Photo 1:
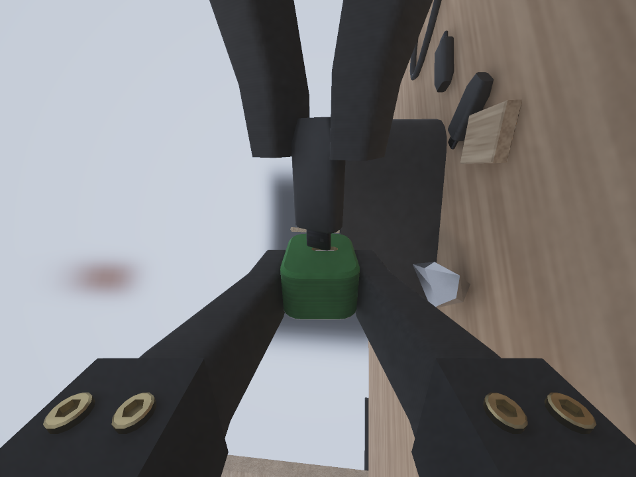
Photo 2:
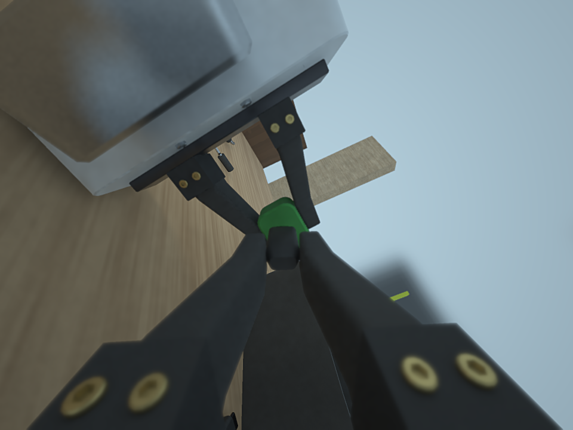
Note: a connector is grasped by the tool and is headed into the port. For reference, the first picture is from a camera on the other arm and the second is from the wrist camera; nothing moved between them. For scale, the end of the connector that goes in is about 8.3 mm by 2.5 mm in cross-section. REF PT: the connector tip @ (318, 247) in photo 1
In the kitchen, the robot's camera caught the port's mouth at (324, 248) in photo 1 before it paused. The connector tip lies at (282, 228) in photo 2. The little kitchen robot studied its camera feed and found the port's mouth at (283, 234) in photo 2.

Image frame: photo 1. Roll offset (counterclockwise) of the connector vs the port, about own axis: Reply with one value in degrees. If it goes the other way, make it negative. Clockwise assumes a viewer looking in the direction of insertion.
-28
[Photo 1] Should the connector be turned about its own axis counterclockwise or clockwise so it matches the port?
counterclockwise
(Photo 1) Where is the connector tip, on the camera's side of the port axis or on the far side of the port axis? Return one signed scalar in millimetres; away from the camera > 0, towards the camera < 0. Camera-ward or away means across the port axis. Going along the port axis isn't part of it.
-5.3
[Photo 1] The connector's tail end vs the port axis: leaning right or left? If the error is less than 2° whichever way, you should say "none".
none
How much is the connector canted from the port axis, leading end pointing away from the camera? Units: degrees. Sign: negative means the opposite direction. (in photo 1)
1
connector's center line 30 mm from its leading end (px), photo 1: (318, 144)
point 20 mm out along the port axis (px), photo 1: (325, 190)
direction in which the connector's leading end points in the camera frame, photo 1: [0.00, 0.91, 0.40]
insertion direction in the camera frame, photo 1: [0.00, 0.92, 0.39]
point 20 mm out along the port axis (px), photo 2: (284, 252)
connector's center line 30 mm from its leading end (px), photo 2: (282, 255)
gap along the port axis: 3.1 mm
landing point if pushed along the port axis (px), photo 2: (282, 225)
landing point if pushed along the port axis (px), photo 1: (318, 256)
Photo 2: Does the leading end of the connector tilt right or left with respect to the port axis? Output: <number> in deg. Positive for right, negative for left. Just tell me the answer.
0
